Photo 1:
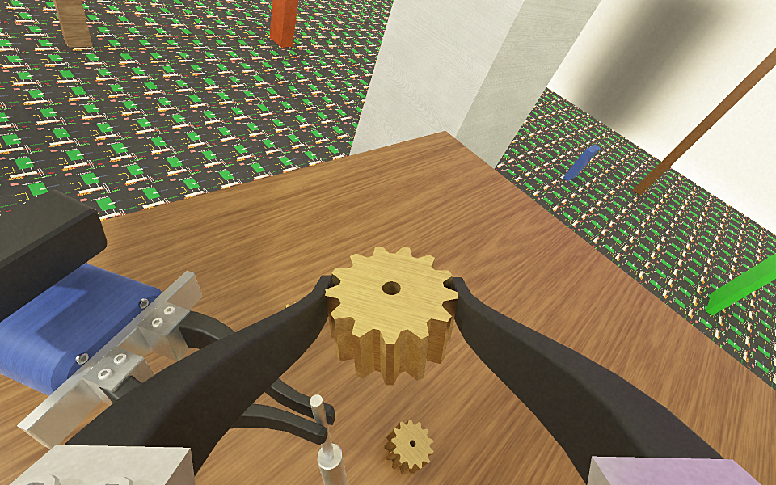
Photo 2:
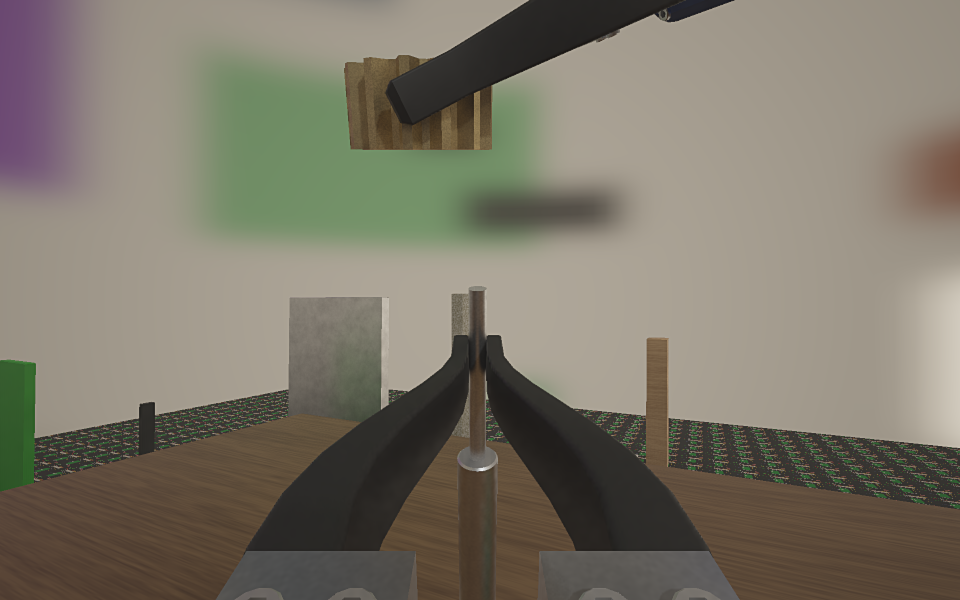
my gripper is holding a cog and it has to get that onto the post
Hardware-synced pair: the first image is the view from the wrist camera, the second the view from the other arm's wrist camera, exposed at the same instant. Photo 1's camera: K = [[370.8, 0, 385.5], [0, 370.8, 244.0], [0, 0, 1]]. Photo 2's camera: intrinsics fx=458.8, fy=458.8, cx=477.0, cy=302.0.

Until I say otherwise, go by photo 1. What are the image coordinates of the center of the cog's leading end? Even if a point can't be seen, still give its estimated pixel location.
x=390, y=330

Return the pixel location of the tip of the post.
x=316, y=400

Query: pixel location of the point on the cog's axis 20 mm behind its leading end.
x=391, y=292

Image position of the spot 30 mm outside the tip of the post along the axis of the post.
x=305, y=358

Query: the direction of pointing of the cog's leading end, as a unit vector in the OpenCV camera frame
[0.00, 0.77, 0.64]

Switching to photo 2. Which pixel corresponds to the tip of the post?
x=477, y=288

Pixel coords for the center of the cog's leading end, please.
x=422, y=149

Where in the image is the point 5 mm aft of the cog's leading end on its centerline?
x=421, y=132

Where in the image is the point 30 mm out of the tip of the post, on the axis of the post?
x=477, y=175

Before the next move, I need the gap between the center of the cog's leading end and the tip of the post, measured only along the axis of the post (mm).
36 mm

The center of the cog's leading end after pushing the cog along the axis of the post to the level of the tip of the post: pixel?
x=426, y=265

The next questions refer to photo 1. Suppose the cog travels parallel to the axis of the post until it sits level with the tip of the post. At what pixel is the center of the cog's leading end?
x=390, y=383

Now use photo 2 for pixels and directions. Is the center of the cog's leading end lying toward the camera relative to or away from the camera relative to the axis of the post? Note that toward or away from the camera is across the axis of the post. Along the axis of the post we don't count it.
away

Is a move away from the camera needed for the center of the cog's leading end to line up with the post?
no

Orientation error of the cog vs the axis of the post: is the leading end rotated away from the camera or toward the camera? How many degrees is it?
0.0°

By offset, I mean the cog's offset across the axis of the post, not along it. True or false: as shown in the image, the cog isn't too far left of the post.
False

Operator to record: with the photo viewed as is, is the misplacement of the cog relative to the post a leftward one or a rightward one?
Leftward
